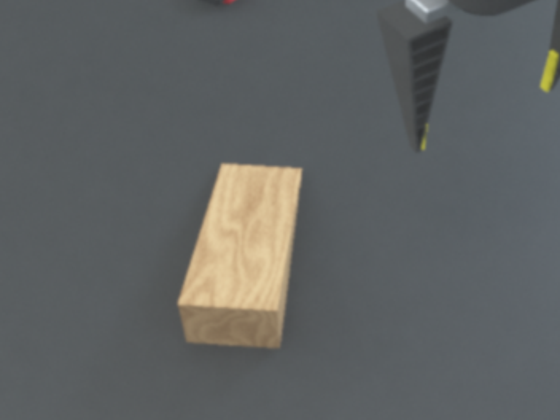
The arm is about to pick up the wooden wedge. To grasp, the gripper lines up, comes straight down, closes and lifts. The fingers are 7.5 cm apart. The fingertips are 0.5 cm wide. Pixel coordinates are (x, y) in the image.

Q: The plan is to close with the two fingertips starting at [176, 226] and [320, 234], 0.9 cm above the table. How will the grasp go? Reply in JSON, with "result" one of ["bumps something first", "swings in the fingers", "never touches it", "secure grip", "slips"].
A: {"result": "secure grip"}
